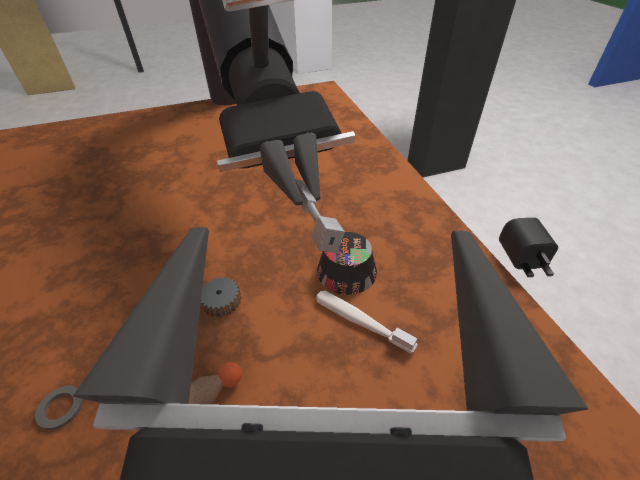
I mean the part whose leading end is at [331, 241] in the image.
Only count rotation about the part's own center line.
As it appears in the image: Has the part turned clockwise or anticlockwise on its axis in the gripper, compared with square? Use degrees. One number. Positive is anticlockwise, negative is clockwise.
-25
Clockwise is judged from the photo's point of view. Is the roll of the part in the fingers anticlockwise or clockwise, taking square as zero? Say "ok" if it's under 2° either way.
Clockwise
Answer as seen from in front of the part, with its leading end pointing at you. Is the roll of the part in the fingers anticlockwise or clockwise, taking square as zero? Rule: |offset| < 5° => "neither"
Clockwise
